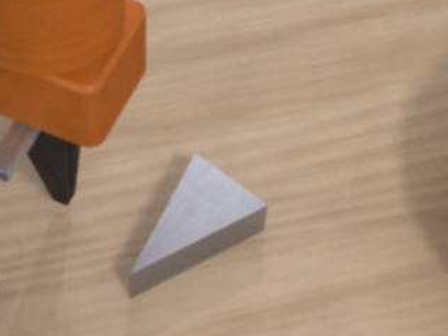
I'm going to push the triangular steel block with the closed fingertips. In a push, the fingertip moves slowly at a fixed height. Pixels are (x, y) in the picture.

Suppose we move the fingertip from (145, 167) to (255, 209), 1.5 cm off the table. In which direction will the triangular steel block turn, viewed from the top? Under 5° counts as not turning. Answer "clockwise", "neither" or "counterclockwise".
clockwise
